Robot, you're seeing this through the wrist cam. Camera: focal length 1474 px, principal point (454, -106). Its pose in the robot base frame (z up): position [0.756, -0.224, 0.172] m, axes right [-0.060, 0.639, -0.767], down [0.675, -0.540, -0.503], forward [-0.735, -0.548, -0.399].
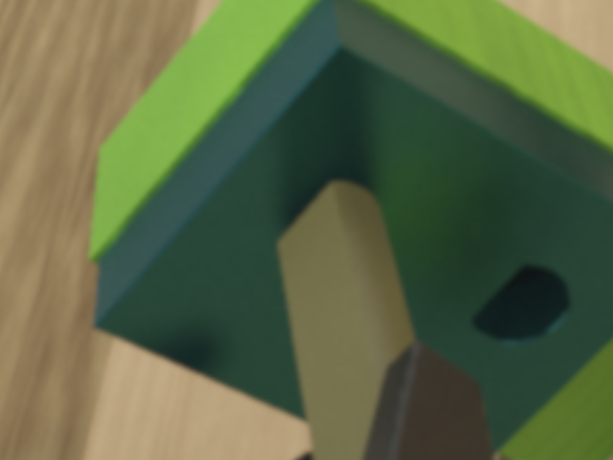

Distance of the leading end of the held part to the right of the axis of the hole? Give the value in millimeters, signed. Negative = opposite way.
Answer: -21.4
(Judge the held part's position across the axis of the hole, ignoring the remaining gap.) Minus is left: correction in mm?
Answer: 21.4 mm
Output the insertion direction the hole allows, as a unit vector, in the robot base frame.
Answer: [-0.95, -0.32, 0.00]
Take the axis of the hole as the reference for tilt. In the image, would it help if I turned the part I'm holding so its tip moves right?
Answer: Yes
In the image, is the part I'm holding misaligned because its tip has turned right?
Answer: No
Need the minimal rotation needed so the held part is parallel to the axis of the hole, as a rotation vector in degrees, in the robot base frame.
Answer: [1, -2, -3]
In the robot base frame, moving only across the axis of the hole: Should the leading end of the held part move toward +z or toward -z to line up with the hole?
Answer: -z
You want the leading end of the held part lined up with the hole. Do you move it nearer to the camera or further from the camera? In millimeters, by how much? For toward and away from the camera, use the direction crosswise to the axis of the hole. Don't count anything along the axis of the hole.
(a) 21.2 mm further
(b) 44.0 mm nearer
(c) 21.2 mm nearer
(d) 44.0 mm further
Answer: a
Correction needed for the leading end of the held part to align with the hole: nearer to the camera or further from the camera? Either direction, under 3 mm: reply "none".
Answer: further
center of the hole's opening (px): (519, 305)
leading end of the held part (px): (328, 223)
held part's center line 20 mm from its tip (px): (353, 340)
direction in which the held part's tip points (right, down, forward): [-0.21, -0.44, 0.87]
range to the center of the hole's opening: 19.8 cm
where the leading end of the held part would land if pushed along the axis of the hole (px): (327, 214)
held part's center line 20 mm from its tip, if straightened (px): (341, 345)
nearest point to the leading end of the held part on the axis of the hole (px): (521, 314)
